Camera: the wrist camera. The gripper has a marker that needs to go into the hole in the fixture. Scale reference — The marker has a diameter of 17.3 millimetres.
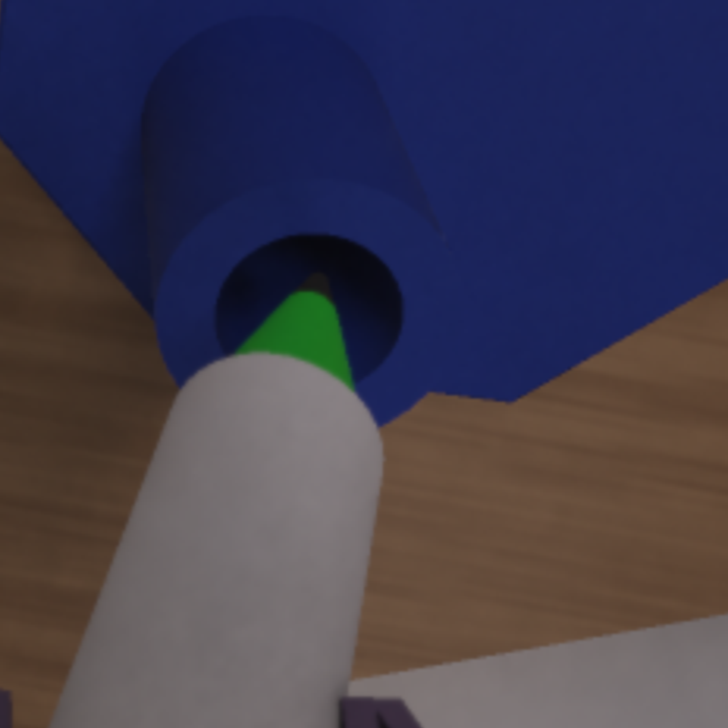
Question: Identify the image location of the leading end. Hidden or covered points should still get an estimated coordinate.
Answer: (318, 280)
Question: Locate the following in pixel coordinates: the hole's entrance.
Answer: (308, 316)
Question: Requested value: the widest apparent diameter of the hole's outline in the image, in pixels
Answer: 190 px
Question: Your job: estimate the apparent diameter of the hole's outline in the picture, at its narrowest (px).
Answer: 161 px
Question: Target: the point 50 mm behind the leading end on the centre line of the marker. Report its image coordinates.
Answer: (223, 634)
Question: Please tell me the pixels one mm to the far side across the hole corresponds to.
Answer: 8.7
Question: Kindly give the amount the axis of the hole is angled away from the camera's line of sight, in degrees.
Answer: 32 deg
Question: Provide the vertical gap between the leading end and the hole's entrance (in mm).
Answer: 3.3 mm
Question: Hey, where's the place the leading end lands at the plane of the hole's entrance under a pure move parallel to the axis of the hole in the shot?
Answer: (313, 263)
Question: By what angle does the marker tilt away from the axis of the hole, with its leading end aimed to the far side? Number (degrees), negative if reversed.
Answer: 4
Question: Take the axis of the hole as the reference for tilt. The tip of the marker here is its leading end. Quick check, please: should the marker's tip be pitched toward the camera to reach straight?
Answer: Yes
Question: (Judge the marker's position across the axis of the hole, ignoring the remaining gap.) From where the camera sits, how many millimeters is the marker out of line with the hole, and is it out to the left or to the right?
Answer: 1.8 mm, to the right
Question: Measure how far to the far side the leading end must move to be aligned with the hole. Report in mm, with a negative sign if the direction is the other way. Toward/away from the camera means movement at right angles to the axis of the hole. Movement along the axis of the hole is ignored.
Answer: 5.7
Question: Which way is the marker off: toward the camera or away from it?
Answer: Toward the camera, 5.7 mm.
